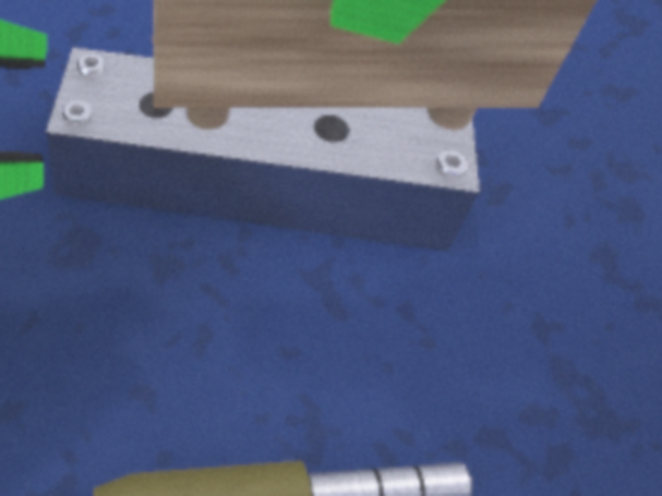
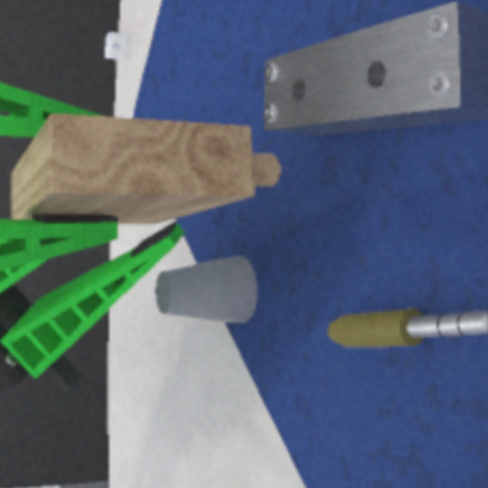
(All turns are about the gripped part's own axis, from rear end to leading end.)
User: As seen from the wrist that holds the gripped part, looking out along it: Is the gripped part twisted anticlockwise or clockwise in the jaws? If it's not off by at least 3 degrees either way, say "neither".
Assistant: anticlockwise
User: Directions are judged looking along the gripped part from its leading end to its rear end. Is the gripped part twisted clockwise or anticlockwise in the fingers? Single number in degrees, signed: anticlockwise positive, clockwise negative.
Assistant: -9.9
